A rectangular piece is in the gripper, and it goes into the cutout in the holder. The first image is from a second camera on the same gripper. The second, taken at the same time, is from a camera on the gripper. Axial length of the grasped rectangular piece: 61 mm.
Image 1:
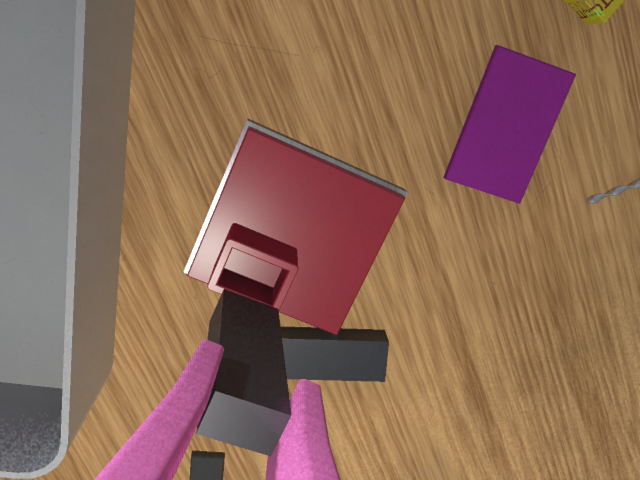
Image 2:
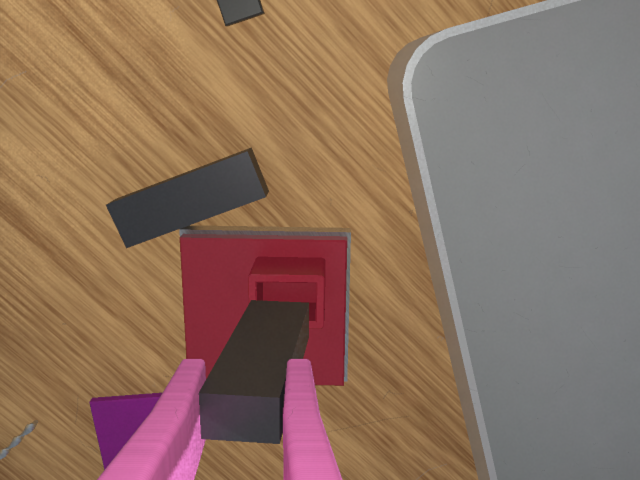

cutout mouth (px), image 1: (252, 278)
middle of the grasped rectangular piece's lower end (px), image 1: (244, 314)
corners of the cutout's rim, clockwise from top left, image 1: (232, 248), (288, 271), (272, 306), (217, 284)
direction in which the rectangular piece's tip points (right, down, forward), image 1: [-0.12, -0.33, 0.94]
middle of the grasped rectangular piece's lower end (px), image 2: (280, 318)
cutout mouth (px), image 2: (286, 302)
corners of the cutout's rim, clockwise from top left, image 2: (256, 282), (315, 283), (315, 321), (257, 320)
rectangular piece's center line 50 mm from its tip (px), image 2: (248, 395)
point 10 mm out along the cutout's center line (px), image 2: (284, 312)
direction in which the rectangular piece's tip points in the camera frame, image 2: [0.09, -0.28, 0.96]
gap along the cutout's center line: 25.1 mm
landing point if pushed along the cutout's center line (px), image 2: (286, 292)
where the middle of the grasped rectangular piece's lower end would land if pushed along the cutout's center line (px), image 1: (248, 287)
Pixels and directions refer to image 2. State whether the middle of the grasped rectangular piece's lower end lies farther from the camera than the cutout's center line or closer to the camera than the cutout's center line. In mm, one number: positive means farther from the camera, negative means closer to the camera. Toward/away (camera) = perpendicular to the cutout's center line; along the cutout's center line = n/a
-3.9
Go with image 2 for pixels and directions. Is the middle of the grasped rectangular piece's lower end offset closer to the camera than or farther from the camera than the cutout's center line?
closer
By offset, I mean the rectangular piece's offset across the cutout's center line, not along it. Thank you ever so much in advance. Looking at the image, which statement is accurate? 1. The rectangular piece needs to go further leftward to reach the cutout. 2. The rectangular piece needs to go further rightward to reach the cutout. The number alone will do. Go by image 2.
2
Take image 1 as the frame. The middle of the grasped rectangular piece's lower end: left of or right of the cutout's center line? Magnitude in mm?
left, 0.9 mm
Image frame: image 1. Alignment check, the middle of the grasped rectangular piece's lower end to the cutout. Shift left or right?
right
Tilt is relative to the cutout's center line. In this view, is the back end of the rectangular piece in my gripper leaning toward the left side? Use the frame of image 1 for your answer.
No
